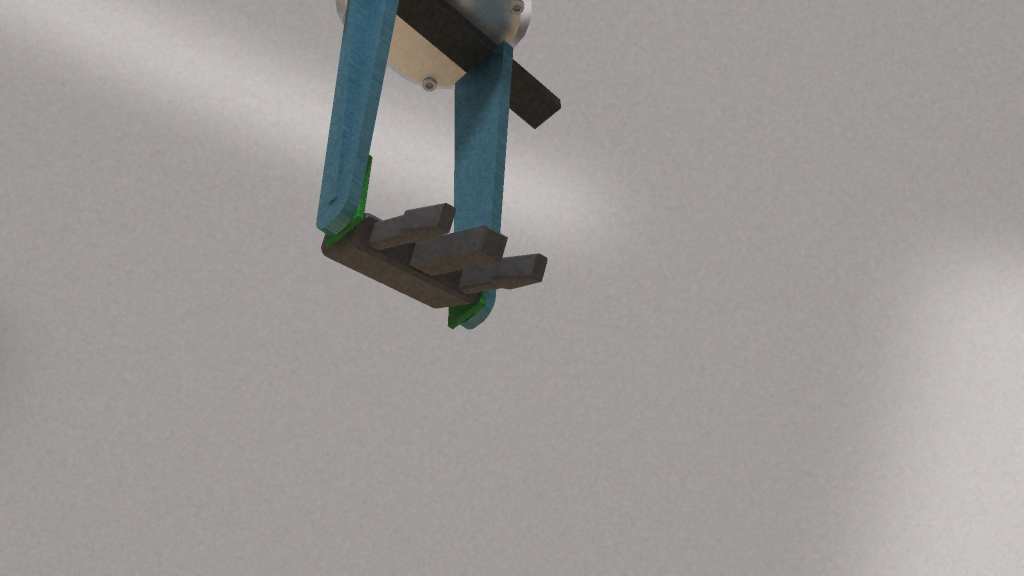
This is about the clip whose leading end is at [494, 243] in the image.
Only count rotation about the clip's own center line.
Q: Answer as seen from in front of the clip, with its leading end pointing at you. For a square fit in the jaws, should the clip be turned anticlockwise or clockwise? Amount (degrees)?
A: Clockwise, 8°
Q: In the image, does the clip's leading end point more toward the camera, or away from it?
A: Toward
